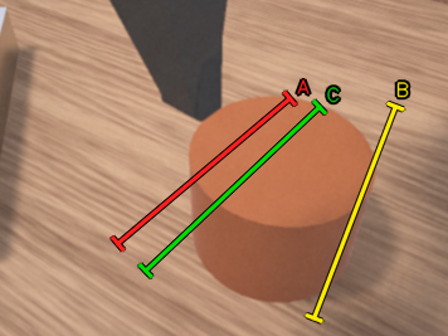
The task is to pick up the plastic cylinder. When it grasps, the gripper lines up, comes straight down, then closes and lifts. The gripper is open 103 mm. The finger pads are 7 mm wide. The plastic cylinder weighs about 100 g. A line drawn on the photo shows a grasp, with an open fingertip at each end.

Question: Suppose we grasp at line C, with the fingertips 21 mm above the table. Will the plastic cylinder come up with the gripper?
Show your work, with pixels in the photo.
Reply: Open fingertips: [145, 270] and [319, 107]
Way in: clear.
The fingers overlap it by 19 mm from their tips.
Width at the pads: 57 mm
Once gripped, the pads press on it about 20° from head-on.
Weight: about 100 g
Center of mass: [276, 191], 12 mm horizontally from the middle of where it's gripped
The pads can hold that.
Answer: Yes.
